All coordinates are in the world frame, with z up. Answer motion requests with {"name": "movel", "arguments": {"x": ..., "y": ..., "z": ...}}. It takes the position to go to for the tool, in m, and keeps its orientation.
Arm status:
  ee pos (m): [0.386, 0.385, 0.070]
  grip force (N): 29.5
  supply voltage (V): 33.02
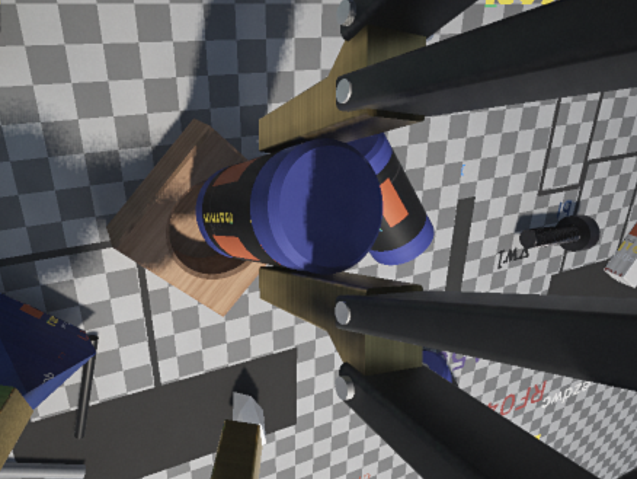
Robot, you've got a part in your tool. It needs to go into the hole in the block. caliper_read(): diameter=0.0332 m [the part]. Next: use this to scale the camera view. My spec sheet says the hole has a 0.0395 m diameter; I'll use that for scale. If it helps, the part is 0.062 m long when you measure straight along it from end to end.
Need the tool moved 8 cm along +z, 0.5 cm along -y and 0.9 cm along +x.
{"name": "movel", "arguments": {"x": 0.395, "y": 0.380, "z": 0.150}}
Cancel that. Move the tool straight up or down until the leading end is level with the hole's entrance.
{"name": "movel", "arguments": {"x": 0.386, "y": 0.385, "z": 0.056}}
